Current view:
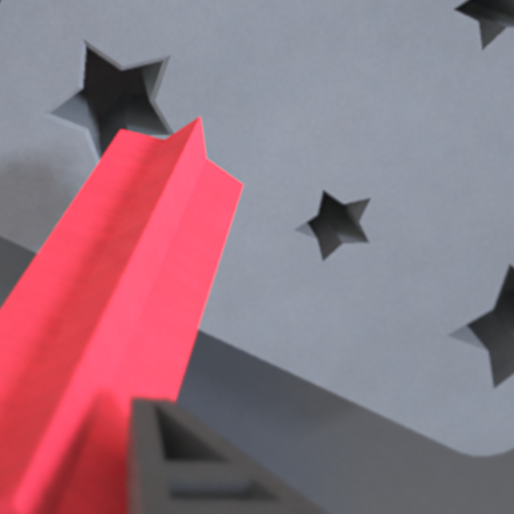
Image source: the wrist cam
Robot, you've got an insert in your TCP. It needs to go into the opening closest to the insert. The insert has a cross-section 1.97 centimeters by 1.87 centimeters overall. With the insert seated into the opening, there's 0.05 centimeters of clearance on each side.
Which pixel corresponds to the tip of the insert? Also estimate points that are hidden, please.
(174, 173)
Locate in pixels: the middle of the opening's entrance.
(114, 106)
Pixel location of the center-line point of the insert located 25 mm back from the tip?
(130, 263)
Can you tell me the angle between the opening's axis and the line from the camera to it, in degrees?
17
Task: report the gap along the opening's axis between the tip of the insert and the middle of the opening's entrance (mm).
22.4
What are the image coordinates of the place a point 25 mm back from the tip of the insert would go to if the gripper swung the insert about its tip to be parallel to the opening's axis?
(197, 247)
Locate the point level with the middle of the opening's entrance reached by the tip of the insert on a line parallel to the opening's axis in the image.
(160, 126)
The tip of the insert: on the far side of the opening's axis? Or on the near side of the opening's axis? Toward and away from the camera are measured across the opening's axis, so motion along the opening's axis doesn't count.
Far side
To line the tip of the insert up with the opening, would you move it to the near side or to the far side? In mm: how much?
5.5 mm to the near side
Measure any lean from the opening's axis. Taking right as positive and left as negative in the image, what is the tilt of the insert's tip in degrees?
20°
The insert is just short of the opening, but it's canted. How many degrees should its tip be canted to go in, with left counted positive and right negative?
+20°
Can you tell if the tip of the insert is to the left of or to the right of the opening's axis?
Right
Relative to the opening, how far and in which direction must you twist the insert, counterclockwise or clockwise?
Twist it 27° clockwise.
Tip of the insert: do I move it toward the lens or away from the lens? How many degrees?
Away from the lens, 2°
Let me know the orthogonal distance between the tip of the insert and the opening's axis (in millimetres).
8.9
